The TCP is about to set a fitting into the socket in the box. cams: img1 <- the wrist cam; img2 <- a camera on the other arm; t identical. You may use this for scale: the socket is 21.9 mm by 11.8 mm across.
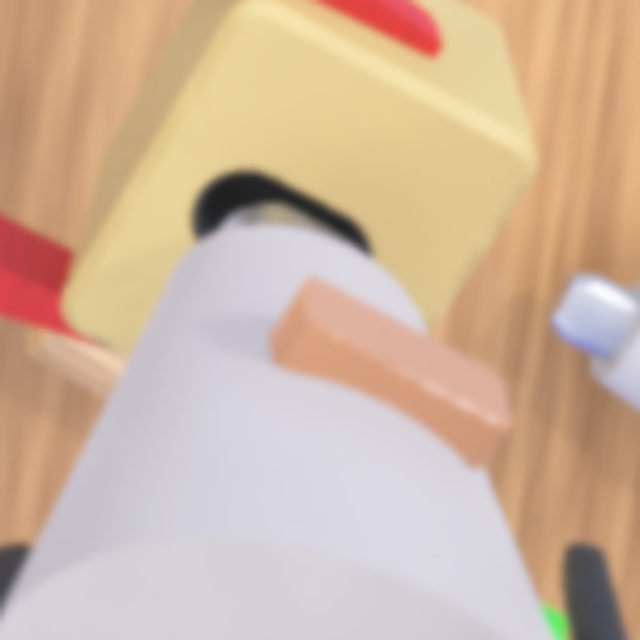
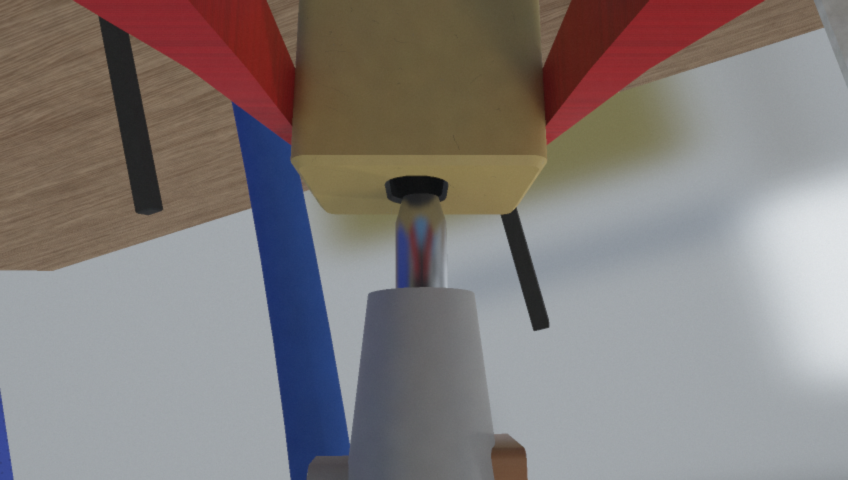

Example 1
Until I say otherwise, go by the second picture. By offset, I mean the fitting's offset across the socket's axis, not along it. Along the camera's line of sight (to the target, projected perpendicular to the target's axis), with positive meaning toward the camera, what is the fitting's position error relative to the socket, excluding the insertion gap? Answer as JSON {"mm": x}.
{"mm": -1.9}
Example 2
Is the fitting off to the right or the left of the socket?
It's off to the right.
